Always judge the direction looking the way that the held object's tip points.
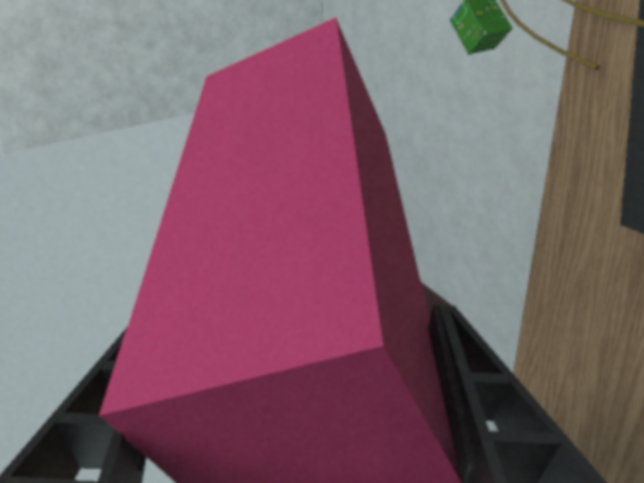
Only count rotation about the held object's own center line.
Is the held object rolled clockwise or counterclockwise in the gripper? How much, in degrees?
counterclockwise, 24.4°
